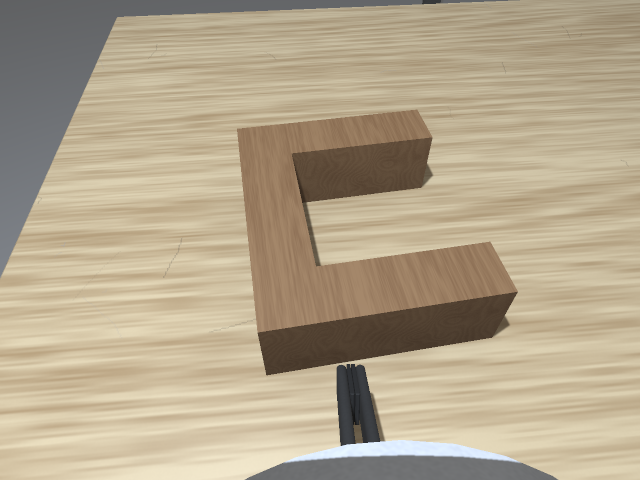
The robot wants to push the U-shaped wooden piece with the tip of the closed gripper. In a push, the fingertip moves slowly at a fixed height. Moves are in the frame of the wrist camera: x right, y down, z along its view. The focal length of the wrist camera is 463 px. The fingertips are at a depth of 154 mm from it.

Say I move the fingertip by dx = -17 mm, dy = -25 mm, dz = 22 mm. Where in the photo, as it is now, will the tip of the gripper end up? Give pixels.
(302, 294)

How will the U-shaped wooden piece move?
It slides, and turns clockwise by about 5° (seen from above).

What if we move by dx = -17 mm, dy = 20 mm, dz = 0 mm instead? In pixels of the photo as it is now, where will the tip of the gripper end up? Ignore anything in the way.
(300, 436)

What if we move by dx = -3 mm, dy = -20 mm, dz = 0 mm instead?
(340, 318)

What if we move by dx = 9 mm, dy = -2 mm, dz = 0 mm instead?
(376, 370)

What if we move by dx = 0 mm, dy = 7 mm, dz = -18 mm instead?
(353, 418)

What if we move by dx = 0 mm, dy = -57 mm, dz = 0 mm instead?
(350, 205)
